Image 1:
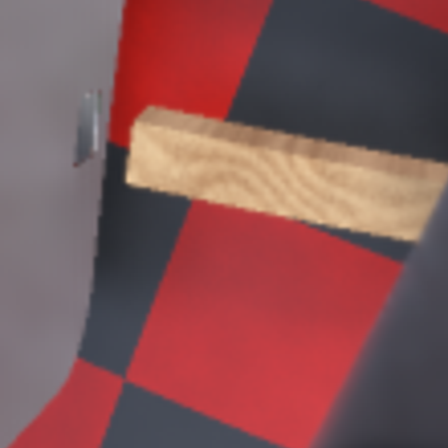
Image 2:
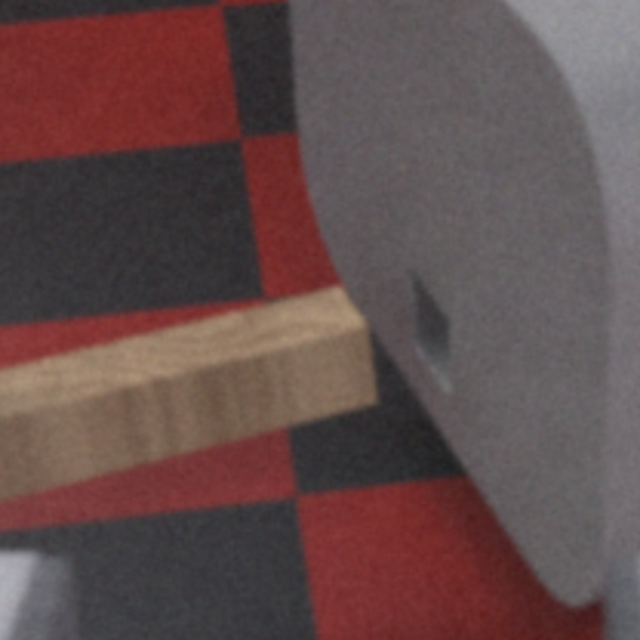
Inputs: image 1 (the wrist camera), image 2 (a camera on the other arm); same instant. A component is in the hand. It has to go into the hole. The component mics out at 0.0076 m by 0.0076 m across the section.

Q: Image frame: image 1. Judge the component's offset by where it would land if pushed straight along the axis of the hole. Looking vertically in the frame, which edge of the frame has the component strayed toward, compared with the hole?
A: The bottom edge

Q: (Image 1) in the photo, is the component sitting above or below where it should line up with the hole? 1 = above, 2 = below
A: 2

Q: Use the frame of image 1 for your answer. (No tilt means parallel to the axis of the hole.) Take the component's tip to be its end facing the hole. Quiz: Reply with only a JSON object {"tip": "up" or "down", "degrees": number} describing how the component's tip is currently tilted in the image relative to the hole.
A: {"tip": "up", "degrees": 3}
